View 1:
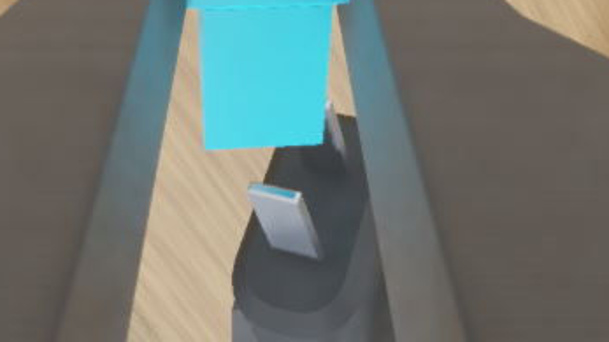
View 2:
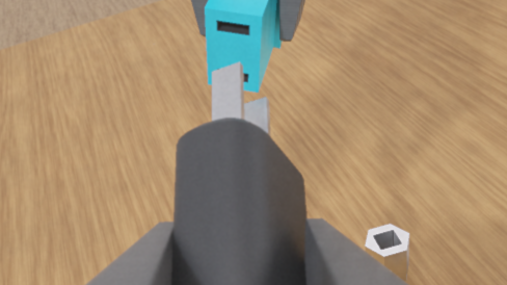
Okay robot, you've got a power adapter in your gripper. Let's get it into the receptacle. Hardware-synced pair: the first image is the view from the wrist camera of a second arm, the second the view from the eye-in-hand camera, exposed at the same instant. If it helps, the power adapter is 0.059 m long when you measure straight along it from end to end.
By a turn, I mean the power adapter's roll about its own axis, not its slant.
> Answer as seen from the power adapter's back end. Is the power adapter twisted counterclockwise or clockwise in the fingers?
Counterclockwise

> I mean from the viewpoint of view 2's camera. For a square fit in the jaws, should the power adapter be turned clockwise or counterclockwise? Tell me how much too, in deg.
26 deg clockwise

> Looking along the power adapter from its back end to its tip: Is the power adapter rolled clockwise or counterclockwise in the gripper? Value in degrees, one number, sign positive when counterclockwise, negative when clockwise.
26

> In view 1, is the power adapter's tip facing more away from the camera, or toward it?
Toward
